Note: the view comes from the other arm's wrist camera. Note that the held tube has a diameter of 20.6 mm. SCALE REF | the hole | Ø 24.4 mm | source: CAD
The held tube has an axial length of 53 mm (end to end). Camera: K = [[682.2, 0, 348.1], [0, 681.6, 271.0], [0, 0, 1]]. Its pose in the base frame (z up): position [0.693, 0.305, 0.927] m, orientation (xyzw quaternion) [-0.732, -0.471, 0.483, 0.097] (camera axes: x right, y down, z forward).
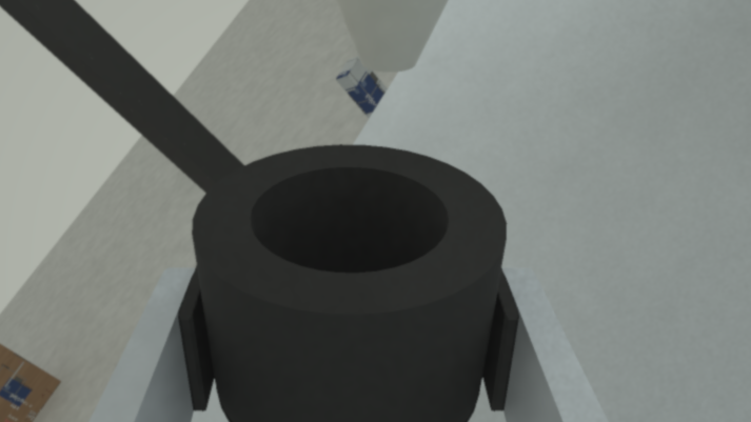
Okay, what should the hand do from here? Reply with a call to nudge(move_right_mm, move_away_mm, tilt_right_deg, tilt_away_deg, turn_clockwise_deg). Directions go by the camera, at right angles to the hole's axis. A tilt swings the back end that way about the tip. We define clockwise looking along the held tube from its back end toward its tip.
nudge(-3.8, 8.5, 0, 0, 0)
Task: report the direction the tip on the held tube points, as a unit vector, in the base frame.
[0.00, -0.62, -0.78]
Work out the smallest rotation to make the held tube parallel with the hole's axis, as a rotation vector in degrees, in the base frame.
[0, 0, 0]
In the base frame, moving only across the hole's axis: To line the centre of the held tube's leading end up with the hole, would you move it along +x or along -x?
-x
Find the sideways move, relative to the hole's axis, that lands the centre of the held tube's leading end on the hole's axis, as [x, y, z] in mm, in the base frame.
[-8.8, -2.1, 1.7]
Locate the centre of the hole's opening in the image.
(349, 213)
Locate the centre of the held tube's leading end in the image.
(388, 62)
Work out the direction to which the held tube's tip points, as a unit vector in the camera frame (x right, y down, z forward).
[-0.01, 0.80, 0.60]
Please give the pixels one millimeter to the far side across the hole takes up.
4.3
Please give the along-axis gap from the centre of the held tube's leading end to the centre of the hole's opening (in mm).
22.1 mm
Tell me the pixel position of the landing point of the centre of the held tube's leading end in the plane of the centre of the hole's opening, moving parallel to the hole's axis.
(380, 254)
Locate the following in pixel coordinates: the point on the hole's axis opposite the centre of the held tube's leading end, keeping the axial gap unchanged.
(351, 33)
